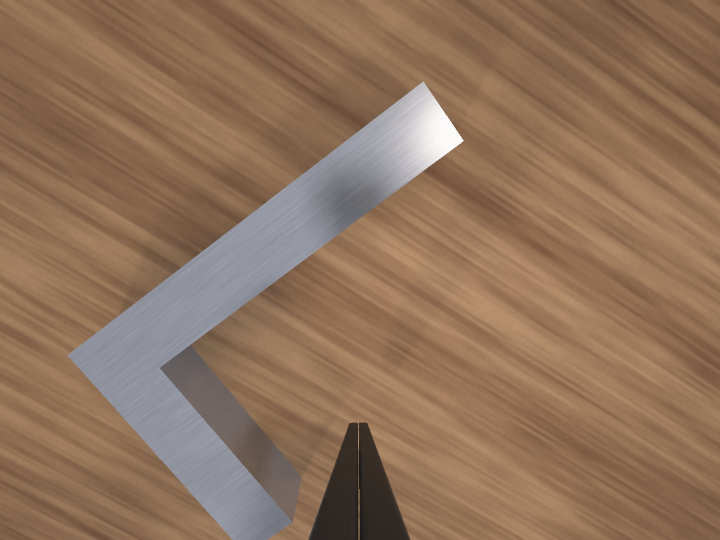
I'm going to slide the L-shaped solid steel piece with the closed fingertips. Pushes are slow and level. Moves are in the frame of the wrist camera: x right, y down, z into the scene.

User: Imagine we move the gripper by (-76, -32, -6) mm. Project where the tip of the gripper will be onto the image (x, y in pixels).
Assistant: (91, 329)

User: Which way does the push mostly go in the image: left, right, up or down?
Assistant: left

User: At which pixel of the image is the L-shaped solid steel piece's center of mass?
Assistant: (248, 316)

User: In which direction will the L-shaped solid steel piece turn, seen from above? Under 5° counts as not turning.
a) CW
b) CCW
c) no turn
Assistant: a
